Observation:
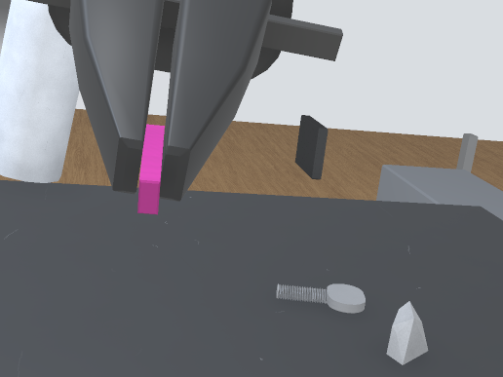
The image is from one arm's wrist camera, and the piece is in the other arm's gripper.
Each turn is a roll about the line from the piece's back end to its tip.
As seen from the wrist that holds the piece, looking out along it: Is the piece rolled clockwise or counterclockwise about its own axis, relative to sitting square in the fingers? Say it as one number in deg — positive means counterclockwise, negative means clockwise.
-5
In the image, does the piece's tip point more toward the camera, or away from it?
toward
